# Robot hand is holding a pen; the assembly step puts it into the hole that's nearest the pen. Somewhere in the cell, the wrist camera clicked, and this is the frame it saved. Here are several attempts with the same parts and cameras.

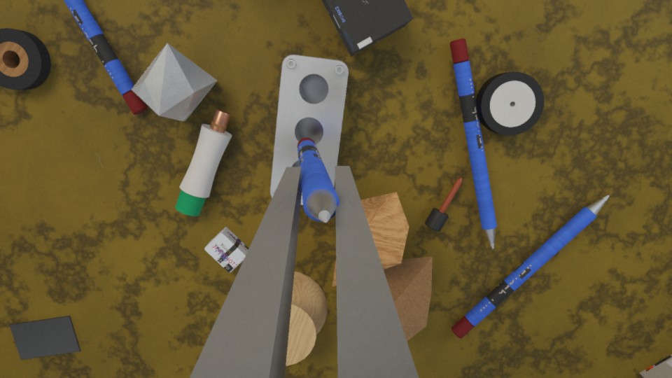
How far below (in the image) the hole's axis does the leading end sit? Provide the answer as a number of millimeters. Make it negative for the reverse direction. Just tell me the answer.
5.3
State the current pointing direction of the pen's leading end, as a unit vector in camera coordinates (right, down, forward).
[-0.10, -0.22, 0.97]

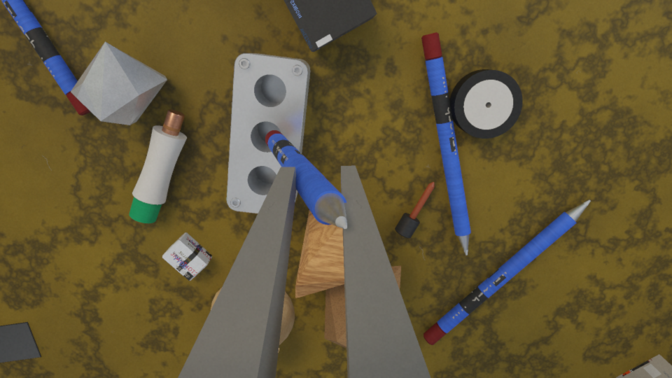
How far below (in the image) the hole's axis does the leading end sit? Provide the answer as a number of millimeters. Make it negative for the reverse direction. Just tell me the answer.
-0.6
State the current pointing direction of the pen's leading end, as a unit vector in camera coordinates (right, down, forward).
[-0.25, -0.25, 0.93]

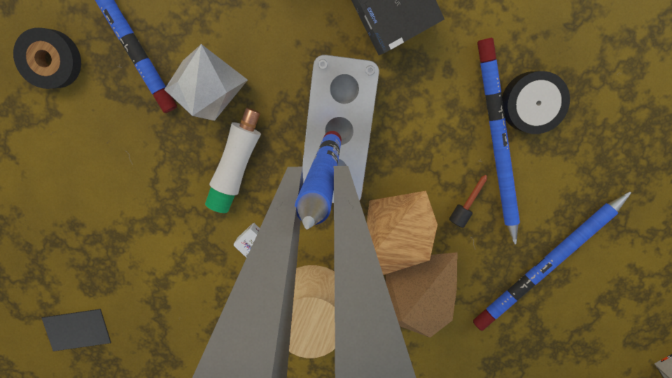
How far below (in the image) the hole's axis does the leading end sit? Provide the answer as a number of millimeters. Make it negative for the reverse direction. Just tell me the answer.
0.8
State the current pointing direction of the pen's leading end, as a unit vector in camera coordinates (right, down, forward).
[0.04, -0.25, 0.97]
